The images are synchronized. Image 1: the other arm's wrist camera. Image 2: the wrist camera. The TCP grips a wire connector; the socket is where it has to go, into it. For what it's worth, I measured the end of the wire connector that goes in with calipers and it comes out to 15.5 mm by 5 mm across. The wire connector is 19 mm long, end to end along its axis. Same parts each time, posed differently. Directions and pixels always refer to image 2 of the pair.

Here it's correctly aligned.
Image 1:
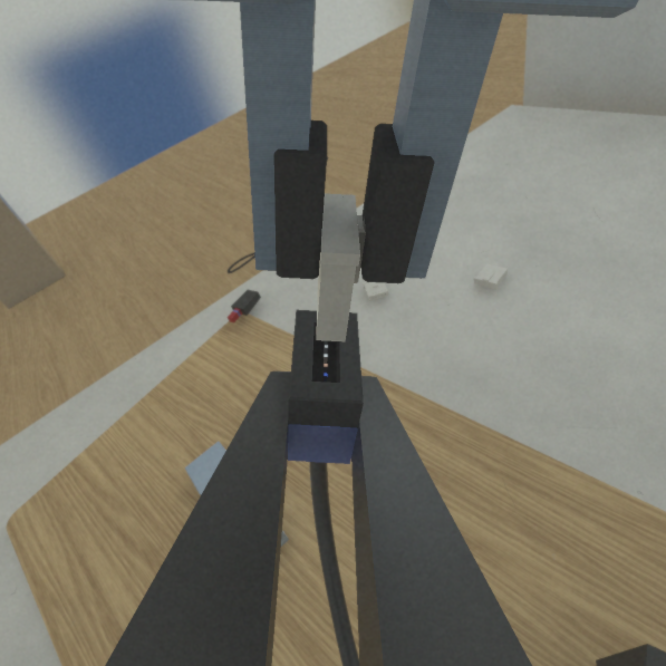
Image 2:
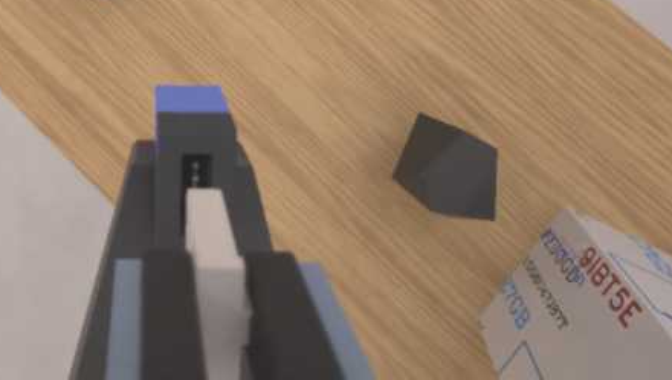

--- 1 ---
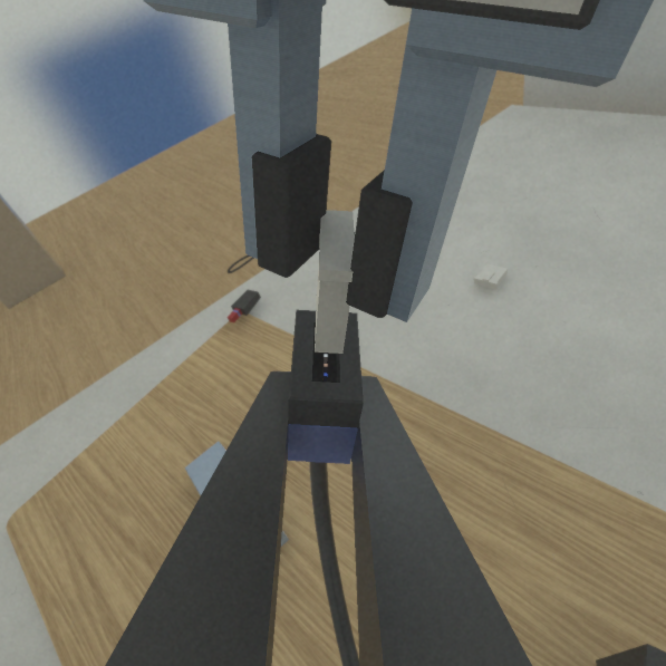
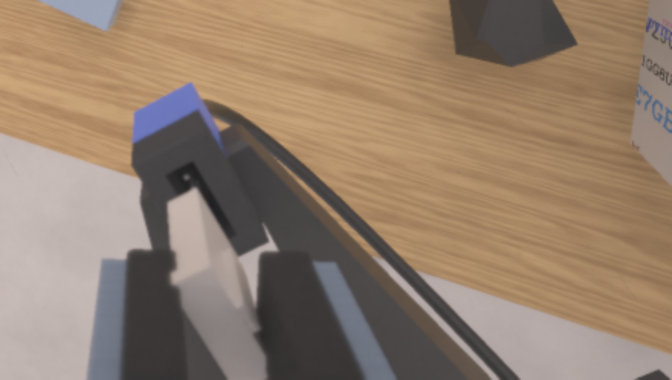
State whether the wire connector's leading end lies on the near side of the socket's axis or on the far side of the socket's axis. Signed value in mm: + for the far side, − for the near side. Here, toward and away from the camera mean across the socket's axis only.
0.0
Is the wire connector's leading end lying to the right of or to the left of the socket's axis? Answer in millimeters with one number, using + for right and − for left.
-0.1
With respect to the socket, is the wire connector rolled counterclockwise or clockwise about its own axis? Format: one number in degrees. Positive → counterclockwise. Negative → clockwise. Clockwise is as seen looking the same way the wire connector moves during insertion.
0.0
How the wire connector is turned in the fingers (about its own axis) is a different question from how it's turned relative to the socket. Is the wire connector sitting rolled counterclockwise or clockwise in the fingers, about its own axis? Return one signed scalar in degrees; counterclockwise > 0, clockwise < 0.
29.9
